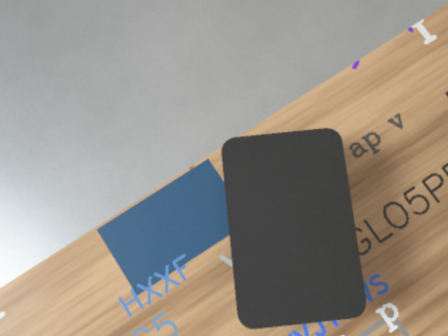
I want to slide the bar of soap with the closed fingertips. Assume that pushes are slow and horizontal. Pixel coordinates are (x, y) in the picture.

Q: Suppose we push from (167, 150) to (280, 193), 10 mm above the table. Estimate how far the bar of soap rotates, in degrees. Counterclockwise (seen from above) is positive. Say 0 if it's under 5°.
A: -24
